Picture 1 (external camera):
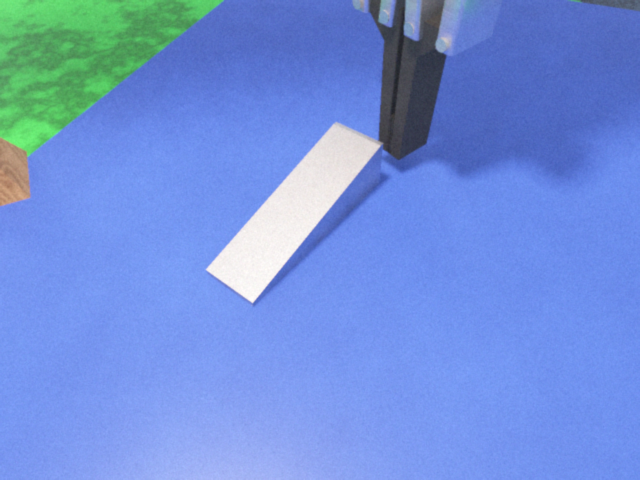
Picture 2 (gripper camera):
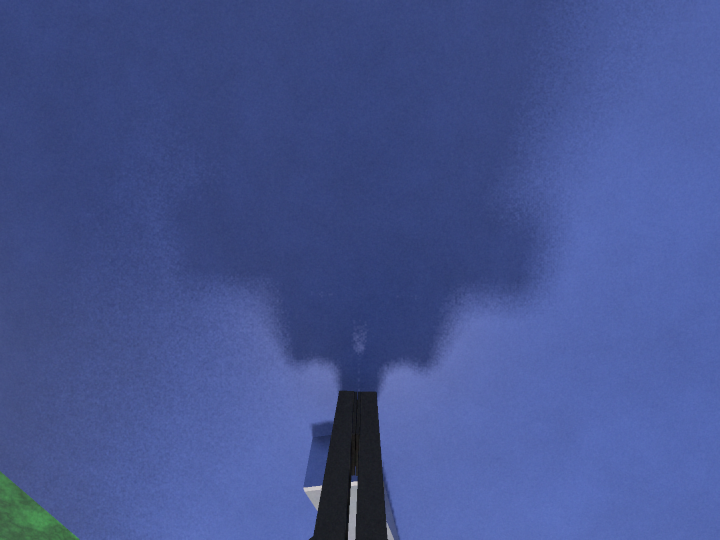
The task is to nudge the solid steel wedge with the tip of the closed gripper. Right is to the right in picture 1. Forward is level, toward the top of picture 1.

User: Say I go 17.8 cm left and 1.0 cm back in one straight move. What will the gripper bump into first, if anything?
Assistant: The solid steel wedge
